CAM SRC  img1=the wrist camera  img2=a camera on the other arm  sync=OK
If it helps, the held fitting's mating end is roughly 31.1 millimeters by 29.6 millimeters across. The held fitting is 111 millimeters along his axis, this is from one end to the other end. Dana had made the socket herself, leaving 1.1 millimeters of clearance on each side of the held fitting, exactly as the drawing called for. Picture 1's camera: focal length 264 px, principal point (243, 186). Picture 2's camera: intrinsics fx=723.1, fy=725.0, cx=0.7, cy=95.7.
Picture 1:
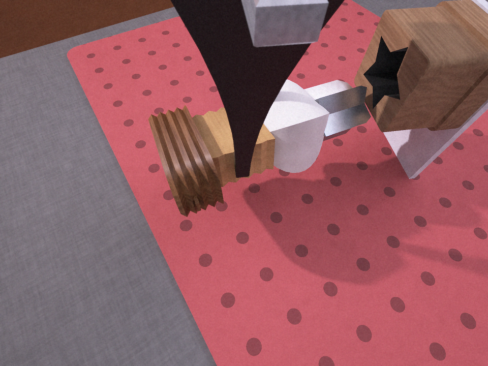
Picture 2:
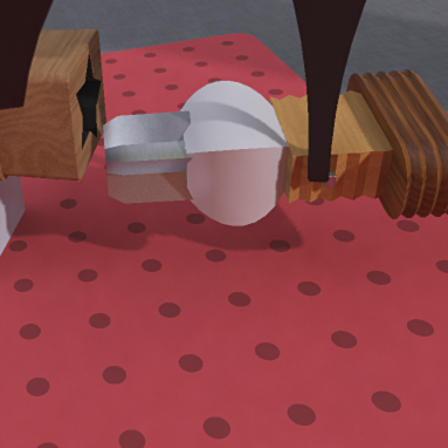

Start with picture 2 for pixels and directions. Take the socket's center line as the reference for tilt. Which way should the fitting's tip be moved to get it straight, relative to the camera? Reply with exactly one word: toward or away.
away
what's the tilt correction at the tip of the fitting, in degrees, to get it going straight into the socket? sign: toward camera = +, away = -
-13°
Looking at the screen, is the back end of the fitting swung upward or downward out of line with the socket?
upward
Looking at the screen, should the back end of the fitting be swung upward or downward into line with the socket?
downward
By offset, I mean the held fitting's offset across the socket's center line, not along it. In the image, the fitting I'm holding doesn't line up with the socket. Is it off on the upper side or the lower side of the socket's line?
lower
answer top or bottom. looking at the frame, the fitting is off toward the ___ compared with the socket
bottom
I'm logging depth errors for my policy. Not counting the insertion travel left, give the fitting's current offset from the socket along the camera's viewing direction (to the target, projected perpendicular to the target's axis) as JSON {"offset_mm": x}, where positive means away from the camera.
{"offset_mm": 7.7}
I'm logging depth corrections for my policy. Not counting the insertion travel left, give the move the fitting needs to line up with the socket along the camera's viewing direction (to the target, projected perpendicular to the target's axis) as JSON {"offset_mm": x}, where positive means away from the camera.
{"offset_mm": -7.7}
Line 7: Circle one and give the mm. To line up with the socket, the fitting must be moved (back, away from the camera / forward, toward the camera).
Forward, toward the camera, 7.7 mm
